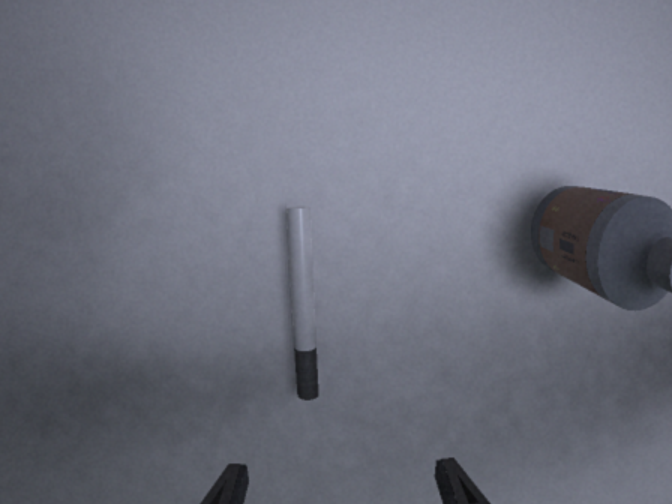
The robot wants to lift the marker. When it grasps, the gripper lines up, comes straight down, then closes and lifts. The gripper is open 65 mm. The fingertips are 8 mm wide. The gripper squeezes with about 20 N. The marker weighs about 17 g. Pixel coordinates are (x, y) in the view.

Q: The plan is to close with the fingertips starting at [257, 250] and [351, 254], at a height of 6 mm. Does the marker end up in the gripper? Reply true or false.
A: true
